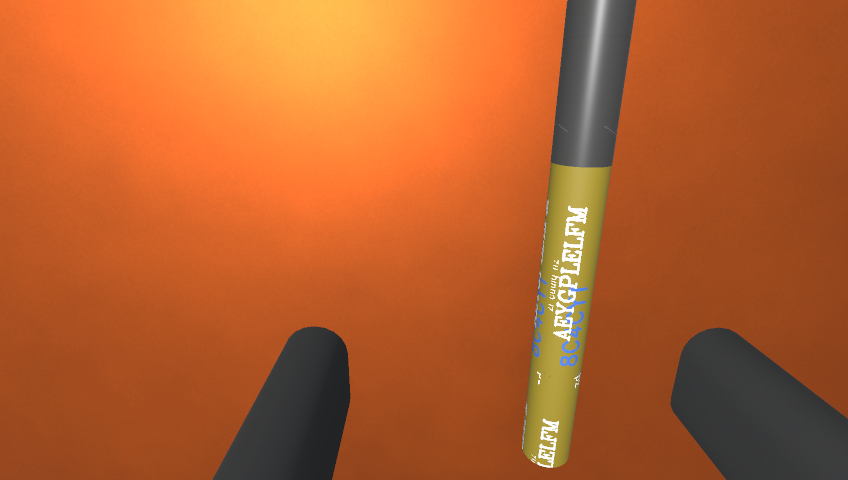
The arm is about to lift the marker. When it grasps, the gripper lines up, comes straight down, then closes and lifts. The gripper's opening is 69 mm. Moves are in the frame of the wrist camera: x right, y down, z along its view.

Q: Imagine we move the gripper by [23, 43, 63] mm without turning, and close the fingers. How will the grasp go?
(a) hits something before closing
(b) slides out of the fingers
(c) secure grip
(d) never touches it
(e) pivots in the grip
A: c
